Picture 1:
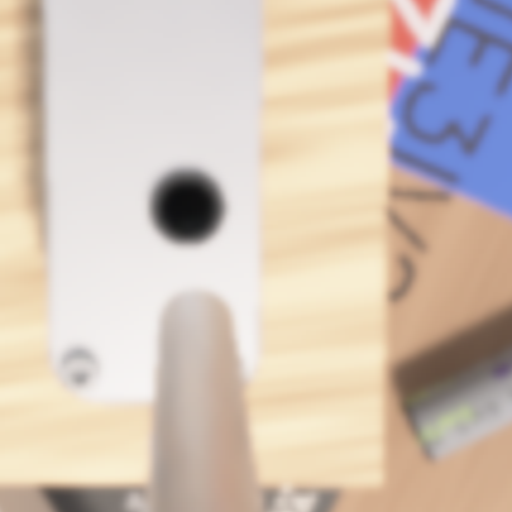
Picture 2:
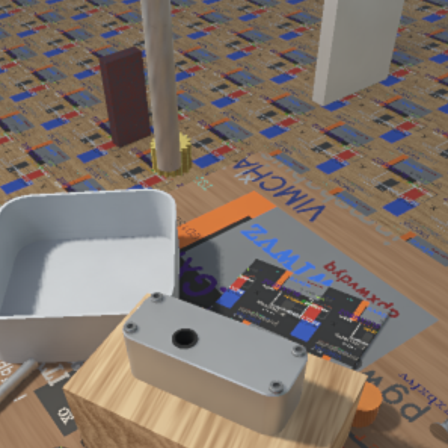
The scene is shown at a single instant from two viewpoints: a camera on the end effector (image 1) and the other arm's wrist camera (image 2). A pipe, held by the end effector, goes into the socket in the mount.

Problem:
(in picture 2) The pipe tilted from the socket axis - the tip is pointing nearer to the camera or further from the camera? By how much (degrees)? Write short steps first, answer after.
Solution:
If it were straight, the pipe would be seen about 60° from end-on
It's seen about 60° from end-on
Its rear end leans 60 - 60 = 0°
Answer: 0 deg
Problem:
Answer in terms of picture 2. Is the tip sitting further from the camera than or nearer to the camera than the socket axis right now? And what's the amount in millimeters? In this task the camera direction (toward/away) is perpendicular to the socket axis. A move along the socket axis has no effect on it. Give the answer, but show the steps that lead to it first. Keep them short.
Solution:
Tip at [169, 165], socket at [184, 337]
Gap along the axis ≈ 87.9 mm
Pushed straight in, it lands at [184, 338]
Its miss has a component of 0.9 px nearer to the camera
Scale that way ≈ 1.52 px/mm
Offset = 0.9 / 1.52 = 0.6 mm
Answer: Nearer, 0.6 mm
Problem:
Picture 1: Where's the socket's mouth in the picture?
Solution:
[187, 208]
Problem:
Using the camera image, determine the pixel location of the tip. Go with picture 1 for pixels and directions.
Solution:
[196, 326]
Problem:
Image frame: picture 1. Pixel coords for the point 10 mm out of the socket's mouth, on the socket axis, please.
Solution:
[187, 218]
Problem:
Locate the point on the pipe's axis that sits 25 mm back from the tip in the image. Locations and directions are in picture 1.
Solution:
[198, 385]
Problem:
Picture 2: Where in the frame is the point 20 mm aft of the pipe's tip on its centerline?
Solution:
[164, 106]
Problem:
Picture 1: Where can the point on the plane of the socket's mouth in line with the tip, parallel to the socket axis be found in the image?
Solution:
[191, 208]
